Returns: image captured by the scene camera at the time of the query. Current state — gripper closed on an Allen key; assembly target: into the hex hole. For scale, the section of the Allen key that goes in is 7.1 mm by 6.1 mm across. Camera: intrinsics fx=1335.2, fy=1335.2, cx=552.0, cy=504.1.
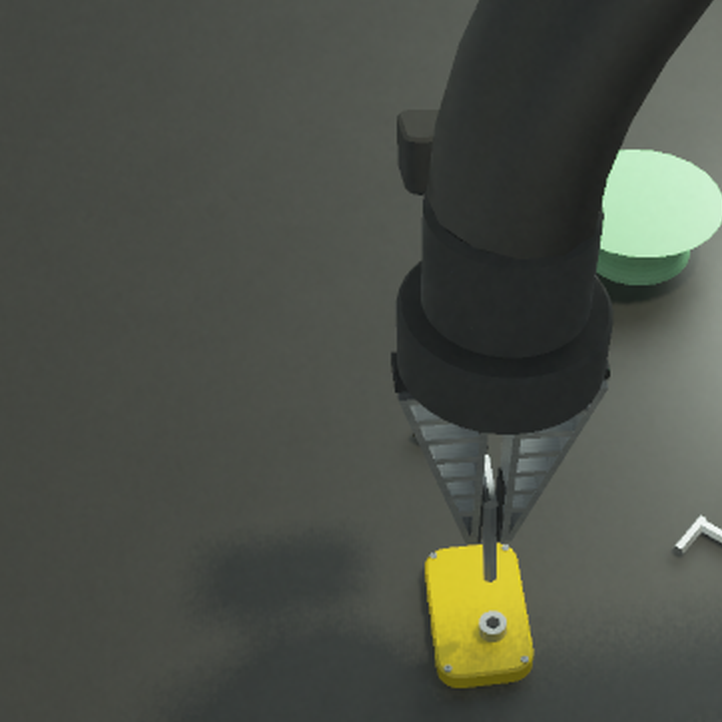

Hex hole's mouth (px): [492, 622]
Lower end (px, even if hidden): [489, 577]
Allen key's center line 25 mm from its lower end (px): [489, 548]
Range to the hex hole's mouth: 68.9 cm
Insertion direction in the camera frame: [-0.03, 0.62, 0.78]
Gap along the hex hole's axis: 41.5 mm
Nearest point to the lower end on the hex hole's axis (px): [492, 575]
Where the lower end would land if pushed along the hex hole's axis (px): [490, 624]
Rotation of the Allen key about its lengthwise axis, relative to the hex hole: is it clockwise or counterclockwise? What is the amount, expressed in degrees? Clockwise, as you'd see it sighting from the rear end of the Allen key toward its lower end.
Hard to tell from this view: probably between 34.0 deg clockwise and 6.0 deg counterclockwise. I'd look again from closer, or from another side.
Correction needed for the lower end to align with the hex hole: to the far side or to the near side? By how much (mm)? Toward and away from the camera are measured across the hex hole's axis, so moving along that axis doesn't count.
Far side, 1.0 mm
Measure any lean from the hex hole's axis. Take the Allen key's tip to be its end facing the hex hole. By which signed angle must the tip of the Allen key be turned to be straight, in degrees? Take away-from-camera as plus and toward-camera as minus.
-2.9°
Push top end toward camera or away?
away
